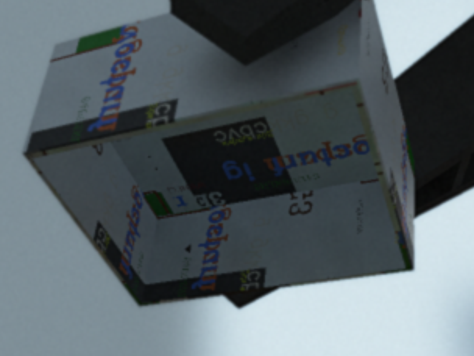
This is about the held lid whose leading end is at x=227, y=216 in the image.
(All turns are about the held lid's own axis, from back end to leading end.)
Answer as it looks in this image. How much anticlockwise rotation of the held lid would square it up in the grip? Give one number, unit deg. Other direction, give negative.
-20.4

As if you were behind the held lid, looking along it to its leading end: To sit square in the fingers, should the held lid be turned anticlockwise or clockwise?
Anticlockwise
